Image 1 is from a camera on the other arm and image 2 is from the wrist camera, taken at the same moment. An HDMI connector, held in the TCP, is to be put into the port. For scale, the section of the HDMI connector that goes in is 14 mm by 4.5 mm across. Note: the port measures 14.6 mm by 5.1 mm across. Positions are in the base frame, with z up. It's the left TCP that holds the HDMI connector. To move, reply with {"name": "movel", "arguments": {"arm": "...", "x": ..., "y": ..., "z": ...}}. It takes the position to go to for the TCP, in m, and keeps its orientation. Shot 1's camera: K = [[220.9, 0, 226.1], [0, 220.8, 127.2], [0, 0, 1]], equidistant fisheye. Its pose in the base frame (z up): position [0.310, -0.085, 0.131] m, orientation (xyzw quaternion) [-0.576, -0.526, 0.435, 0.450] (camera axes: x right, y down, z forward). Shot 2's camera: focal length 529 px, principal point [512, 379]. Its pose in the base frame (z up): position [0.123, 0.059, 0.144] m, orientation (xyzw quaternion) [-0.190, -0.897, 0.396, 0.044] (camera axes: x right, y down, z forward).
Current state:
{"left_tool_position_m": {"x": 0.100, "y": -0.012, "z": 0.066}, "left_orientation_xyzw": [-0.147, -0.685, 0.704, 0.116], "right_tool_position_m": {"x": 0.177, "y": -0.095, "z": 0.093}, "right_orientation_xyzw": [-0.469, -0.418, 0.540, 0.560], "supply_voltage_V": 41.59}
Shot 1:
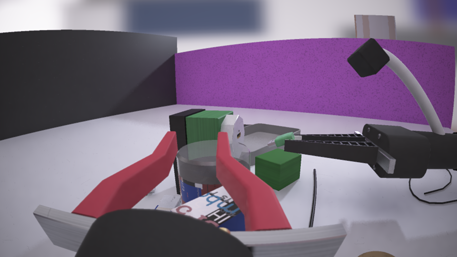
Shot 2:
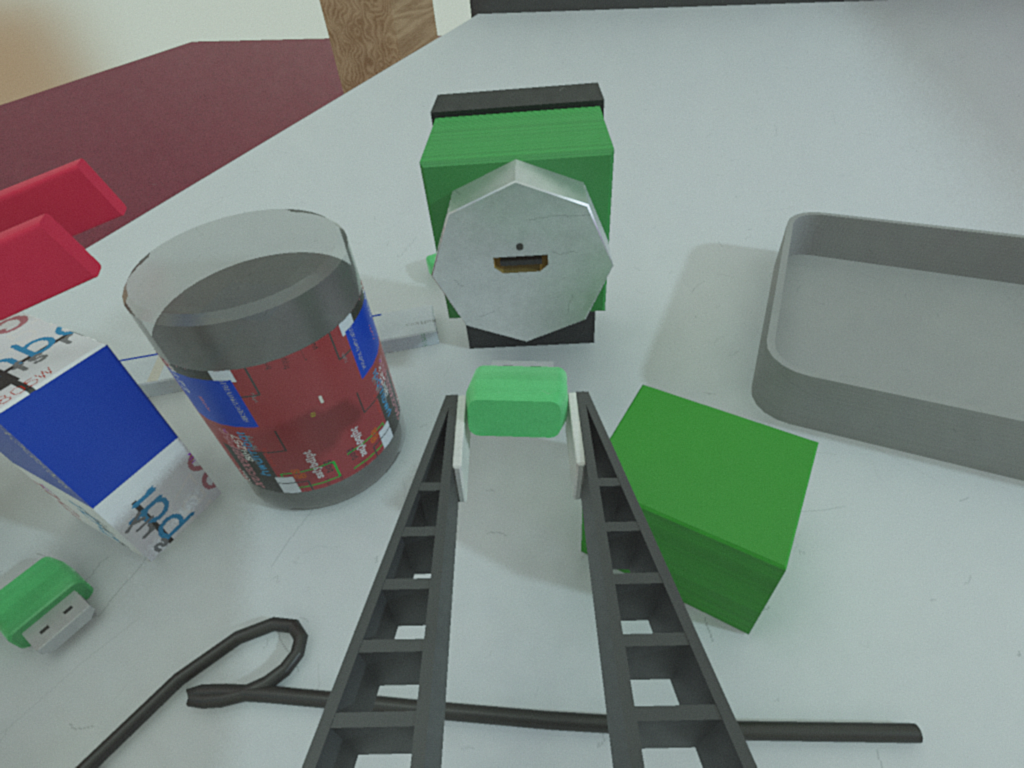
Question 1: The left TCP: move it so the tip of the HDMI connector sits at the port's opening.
{"name": "movel", "arguments": {"arm": "left", "x": 0.087, "y": -0.043, "z": 0.074}}
